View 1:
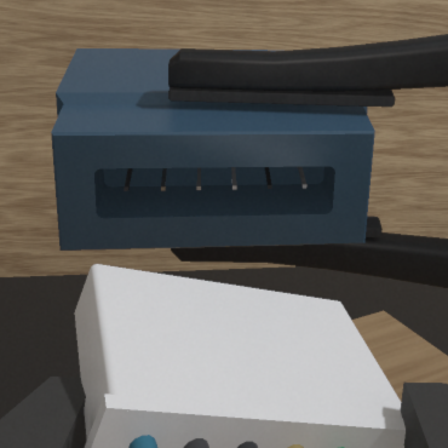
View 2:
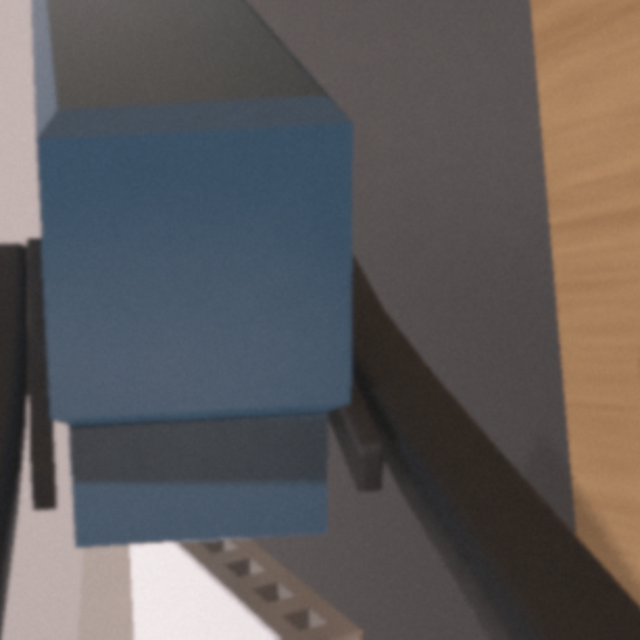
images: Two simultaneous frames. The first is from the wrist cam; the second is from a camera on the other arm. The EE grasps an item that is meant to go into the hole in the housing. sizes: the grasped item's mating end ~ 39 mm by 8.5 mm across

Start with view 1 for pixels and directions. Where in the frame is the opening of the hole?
[217, 192]
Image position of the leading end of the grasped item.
[216, 307]
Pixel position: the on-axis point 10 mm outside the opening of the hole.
[218, 223]
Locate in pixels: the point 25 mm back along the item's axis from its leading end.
[263, 437]
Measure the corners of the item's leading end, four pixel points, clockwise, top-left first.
[91, 262], [342, 300], [322, 346], [72, 315]
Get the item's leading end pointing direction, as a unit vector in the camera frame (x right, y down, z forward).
[-0.32, -0.35, 0.88]
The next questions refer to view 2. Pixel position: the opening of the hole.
[165, 385]
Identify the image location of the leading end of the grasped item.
[231, 556]
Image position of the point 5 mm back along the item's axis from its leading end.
[233, 599]
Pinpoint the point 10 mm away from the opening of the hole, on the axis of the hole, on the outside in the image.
[168, 467]
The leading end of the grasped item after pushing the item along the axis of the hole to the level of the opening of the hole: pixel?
[228, 380]
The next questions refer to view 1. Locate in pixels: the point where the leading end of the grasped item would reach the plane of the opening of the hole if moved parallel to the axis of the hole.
[214, 227]
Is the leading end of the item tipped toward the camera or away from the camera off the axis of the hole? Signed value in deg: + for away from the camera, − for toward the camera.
0
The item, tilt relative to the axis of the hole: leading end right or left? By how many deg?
left, 12°
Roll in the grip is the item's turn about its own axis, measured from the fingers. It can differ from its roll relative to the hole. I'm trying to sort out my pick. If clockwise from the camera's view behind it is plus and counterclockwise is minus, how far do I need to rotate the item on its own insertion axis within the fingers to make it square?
-19°
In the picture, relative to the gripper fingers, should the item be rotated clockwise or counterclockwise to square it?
It should be rotated counterclockwise.
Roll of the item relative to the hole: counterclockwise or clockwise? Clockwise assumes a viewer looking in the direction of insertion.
clockwise
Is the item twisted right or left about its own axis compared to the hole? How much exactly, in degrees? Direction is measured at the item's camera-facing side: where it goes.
right, 20°
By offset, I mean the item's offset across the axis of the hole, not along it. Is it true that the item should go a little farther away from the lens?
No
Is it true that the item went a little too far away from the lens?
Yes
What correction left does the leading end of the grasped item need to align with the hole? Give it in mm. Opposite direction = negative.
-1
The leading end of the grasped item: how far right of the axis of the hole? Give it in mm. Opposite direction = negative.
-1
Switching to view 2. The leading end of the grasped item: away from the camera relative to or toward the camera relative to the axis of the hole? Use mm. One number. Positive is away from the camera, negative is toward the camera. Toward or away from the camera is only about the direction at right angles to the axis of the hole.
1
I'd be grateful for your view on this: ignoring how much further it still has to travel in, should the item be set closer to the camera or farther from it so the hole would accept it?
closer
